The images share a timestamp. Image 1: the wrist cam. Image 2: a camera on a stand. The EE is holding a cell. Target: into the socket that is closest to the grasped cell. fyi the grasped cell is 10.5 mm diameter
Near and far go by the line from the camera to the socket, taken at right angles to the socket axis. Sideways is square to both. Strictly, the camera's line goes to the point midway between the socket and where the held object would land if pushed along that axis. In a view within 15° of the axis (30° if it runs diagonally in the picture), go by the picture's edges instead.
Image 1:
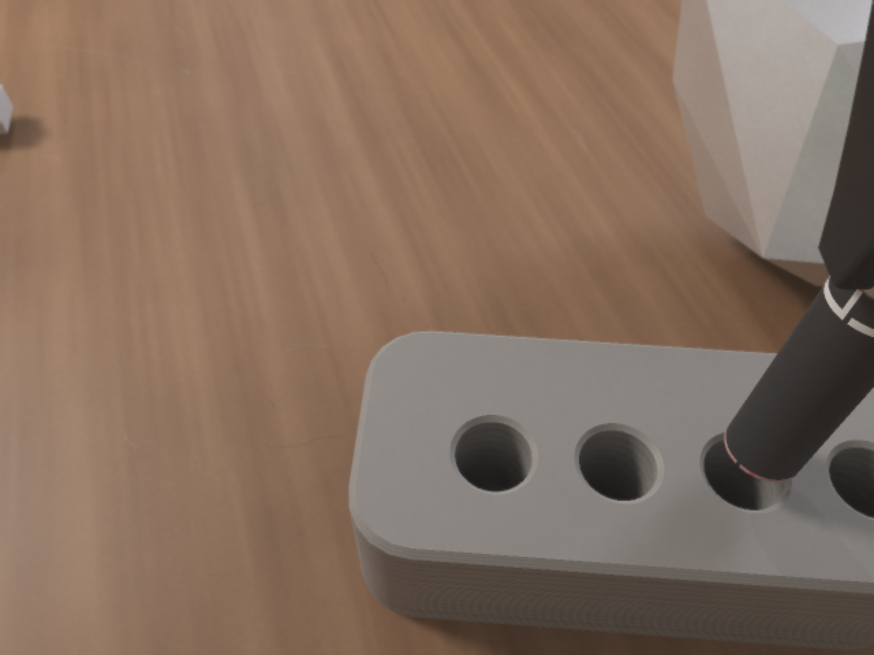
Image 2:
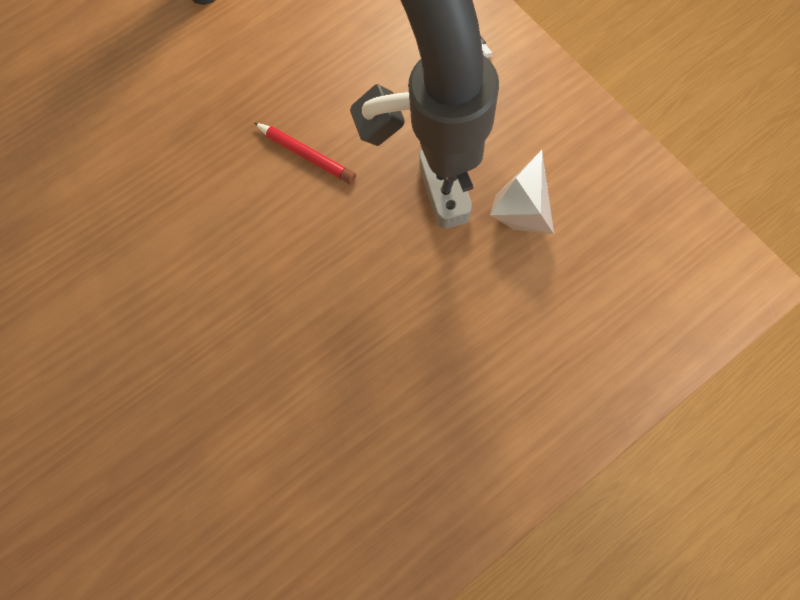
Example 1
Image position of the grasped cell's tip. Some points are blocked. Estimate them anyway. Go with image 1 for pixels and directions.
(761, 450)
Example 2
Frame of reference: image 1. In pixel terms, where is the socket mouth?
(745, 470)
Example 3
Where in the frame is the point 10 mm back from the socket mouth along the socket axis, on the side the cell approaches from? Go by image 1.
(773, 436)
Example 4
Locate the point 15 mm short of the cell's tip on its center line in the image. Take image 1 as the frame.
(813, 383)
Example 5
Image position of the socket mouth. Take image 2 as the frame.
(445, 189)
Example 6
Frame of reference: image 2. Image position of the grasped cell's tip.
(446, 187)
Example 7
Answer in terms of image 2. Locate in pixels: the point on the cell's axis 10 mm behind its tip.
(447, 183)
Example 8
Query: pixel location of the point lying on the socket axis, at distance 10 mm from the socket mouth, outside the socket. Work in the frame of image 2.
(446, 185)
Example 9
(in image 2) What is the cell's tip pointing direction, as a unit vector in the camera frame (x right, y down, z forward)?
[-0.06, 0.24, 0.97]
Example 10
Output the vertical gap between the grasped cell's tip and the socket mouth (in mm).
5
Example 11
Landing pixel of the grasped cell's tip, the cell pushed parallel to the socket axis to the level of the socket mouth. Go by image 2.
(446, 190)
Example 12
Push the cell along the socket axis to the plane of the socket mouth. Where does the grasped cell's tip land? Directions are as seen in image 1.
(747, 466)
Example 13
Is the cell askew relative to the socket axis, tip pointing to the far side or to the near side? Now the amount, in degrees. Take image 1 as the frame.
6° to the near side
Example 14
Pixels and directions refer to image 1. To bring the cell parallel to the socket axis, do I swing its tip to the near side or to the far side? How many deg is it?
6° to the far side
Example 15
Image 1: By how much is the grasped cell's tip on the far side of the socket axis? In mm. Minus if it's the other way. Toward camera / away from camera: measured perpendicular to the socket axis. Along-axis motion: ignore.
+1
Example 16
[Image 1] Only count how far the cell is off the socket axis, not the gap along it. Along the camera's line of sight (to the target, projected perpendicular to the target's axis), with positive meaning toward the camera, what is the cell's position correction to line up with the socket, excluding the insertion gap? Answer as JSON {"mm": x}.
{"mm": 1}
